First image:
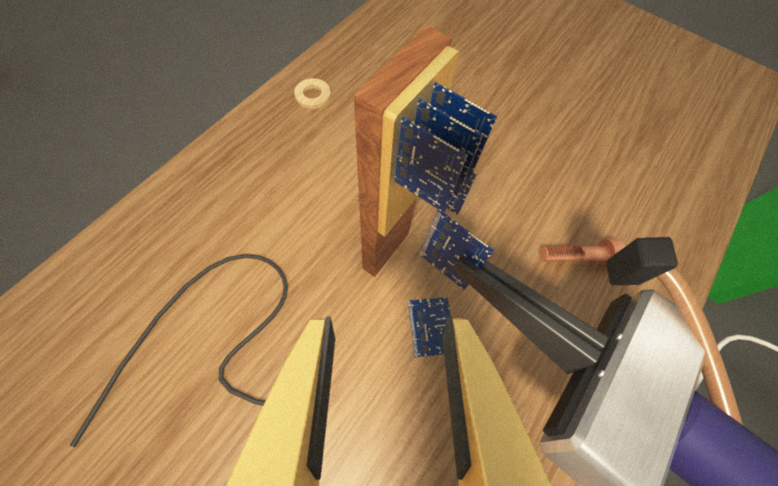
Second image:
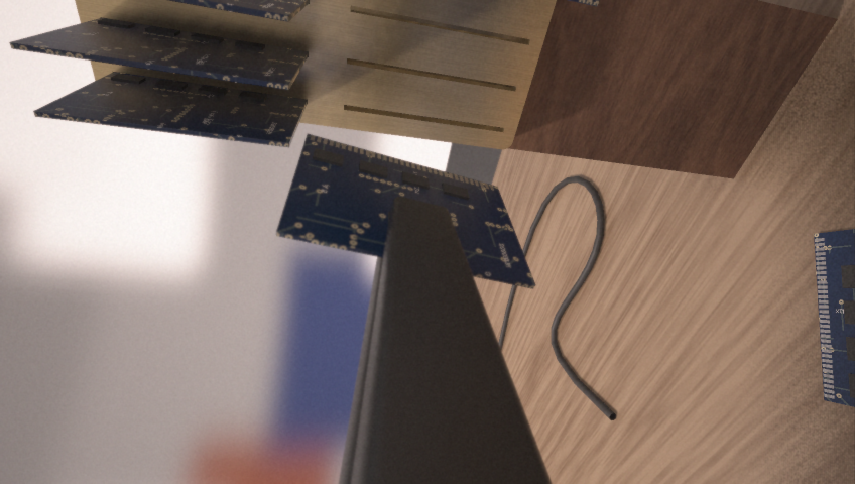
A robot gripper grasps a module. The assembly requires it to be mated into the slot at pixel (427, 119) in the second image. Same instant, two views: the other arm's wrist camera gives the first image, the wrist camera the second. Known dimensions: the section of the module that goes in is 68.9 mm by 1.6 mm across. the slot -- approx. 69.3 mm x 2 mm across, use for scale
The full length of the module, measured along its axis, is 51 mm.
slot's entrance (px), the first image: [391, 211]
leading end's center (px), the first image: [428, 233]
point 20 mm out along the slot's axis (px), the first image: [410, 223]
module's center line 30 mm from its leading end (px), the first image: [456, 256]
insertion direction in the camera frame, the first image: [-0.81, -0.55, 0.20]
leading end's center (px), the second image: [407, 163]
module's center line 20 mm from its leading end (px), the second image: [410, 195]
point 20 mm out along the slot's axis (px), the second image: [432, 136]
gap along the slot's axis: 39.2 mm
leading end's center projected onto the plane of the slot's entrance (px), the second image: [401, 124]
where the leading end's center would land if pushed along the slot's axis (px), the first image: [390, 208]
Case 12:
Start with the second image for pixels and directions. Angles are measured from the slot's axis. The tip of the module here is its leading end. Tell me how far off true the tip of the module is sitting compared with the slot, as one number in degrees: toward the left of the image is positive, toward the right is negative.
-3°
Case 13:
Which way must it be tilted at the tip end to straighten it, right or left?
left
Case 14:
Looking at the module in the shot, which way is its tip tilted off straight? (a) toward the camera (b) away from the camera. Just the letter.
a
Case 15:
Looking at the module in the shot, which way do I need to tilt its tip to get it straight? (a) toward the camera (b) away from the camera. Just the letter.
b
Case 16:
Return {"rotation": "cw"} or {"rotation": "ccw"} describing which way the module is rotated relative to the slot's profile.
{"rotation": "cw"}
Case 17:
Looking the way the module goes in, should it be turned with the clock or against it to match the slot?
Against it
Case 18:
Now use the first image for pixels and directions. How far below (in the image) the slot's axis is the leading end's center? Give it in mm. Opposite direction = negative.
-1.2
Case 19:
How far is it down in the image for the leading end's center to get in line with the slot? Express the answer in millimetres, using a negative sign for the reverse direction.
1.2
